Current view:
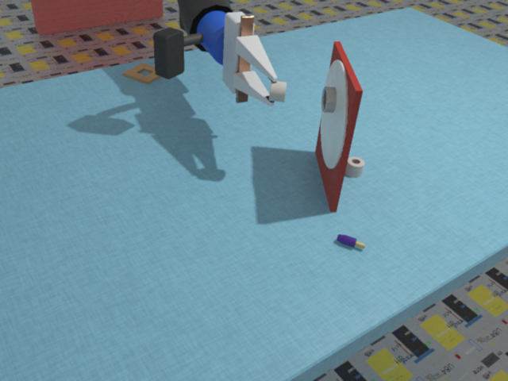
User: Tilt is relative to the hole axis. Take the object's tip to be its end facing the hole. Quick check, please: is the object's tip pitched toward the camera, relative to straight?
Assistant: Yes
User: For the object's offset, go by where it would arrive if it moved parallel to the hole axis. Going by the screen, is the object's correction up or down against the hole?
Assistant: The correction is down on the screen.
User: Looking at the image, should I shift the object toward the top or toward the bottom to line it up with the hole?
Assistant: Shift it toward the bottom of the image.
